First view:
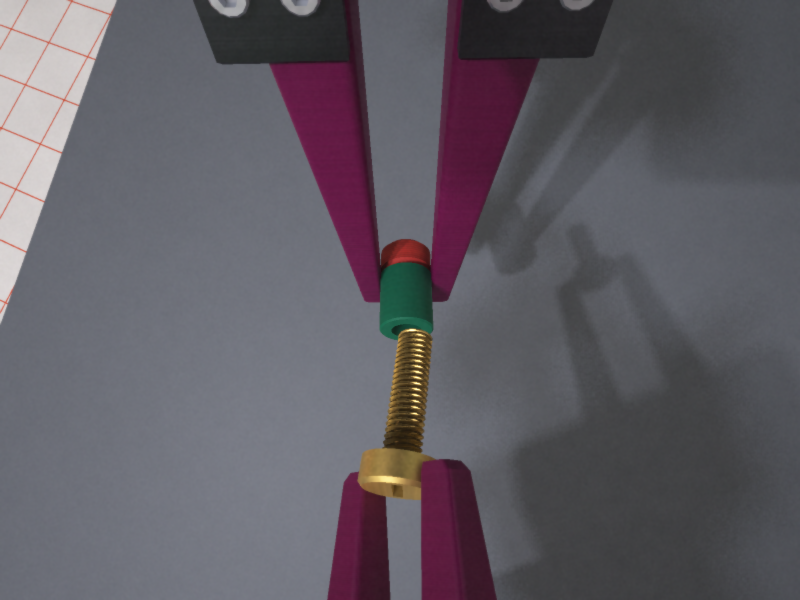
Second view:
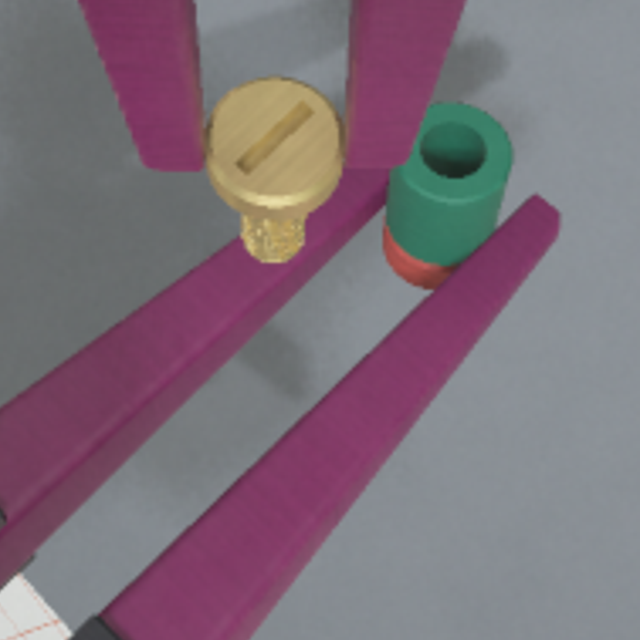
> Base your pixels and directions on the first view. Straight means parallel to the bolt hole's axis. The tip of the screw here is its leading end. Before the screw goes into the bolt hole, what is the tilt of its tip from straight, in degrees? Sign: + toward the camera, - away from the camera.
-5.9°
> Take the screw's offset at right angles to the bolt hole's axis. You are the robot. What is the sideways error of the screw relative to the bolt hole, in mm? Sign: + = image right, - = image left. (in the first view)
+1.8 mm
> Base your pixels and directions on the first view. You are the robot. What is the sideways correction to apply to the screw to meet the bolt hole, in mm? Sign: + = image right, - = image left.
-1.8 mm
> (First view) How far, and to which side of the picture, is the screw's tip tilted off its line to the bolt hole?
7.0° to the right
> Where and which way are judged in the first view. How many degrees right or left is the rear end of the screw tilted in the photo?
7.0° left.
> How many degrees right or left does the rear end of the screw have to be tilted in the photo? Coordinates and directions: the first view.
7.0° right.
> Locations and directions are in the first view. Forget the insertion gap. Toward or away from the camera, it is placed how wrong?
Too much toward the camera
